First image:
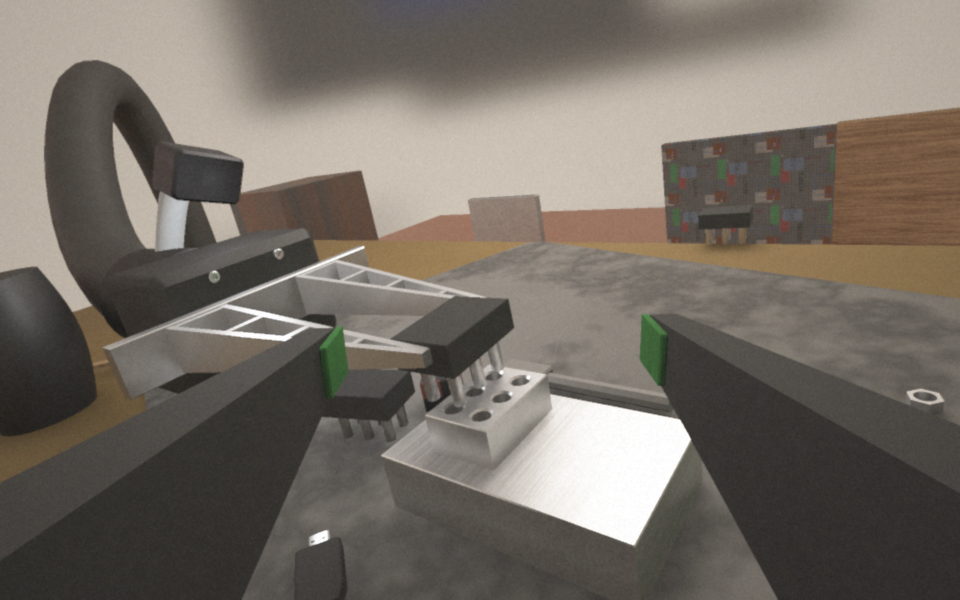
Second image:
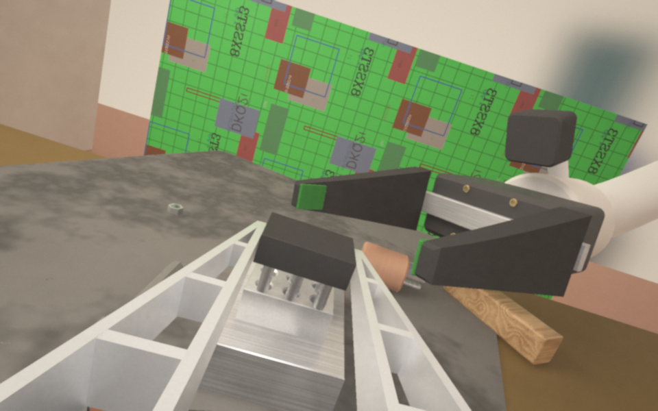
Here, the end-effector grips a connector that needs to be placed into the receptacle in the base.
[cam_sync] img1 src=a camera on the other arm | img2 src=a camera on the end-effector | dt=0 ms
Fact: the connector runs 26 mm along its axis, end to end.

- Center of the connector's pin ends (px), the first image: [466, 382]
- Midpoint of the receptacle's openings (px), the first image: [487, 393]
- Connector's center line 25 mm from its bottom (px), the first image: [451, 320]
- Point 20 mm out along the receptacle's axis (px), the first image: [477, 342]
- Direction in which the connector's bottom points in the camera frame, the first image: [0.21, 0.92, 0.34]
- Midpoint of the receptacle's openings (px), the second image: [293, 285]
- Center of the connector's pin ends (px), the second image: [291, 290]
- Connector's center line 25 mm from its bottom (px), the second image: [310, 238]
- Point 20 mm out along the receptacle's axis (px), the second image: [305, 245]
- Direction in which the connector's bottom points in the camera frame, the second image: [-0.33, 0.90, 0.29]
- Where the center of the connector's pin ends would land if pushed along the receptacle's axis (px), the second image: [290, 295]
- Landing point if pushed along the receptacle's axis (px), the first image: [468, 389]
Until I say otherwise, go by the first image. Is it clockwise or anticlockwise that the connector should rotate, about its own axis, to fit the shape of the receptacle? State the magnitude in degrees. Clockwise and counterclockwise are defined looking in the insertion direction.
Clockwise, 2°
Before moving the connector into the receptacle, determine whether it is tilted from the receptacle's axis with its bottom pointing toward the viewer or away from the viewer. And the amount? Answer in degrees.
Away, 1°
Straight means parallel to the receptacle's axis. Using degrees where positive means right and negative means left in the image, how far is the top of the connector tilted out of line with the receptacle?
-2°
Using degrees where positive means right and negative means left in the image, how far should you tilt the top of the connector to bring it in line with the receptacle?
2°
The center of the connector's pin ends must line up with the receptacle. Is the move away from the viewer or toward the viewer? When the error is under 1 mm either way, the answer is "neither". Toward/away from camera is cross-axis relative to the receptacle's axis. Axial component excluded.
Toward
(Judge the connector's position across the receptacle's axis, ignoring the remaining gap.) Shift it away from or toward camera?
Toward
